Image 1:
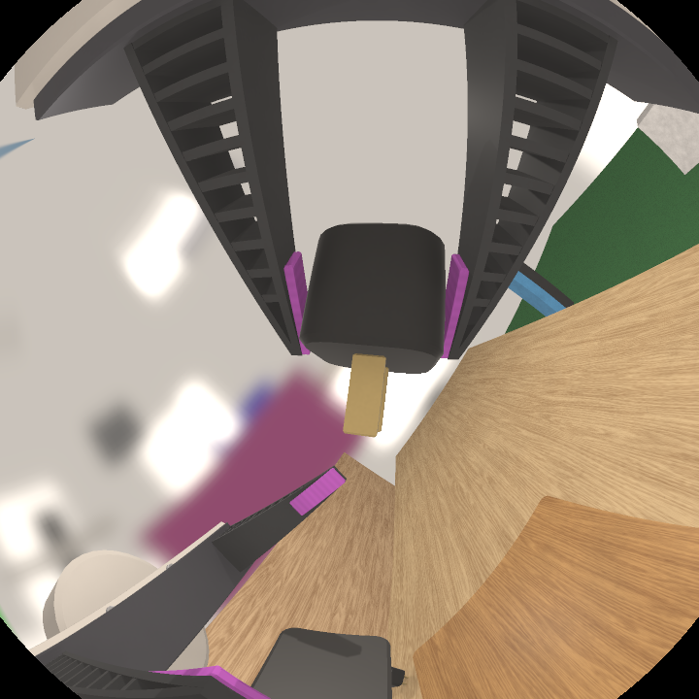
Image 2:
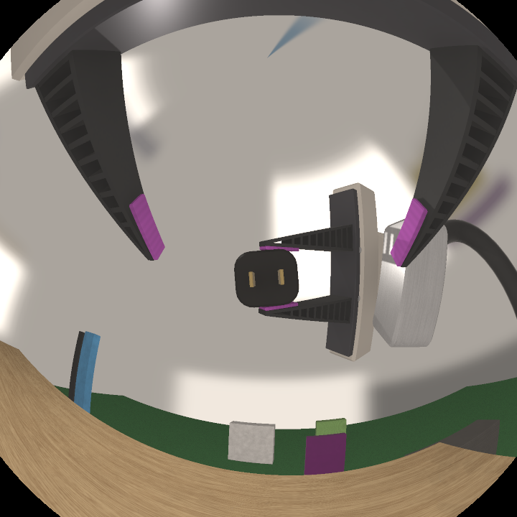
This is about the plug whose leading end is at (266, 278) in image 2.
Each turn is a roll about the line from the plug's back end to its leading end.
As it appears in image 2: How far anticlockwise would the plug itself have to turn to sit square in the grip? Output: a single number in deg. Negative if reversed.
-6
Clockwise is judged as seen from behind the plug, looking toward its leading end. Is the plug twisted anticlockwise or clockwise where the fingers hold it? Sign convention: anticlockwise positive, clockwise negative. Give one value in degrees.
-6
